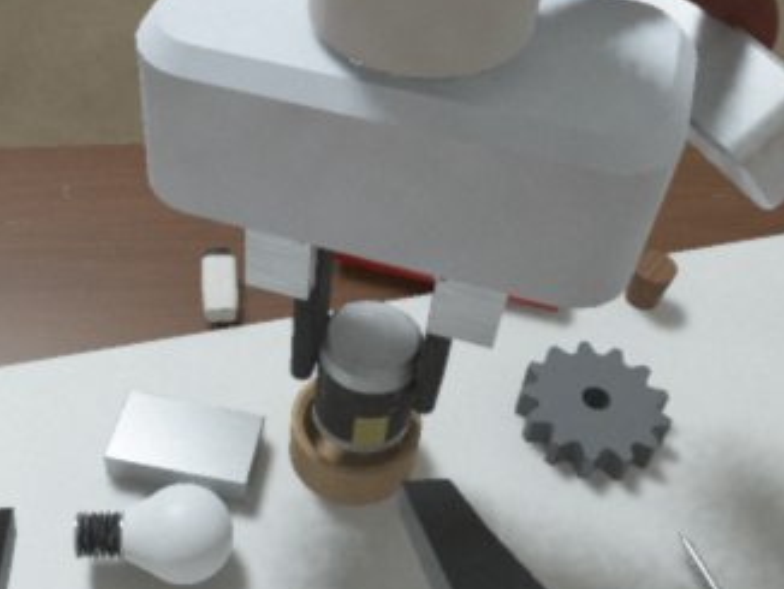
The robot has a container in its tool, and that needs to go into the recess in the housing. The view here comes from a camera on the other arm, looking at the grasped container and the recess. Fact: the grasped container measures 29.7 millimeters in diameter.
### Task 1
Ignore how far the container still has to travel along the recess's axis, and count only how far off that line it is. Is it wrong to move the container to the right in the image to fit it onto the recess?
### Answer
Yes
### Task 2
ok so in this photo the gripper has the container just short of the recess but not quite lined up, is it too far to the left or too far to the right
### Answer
too far to the right
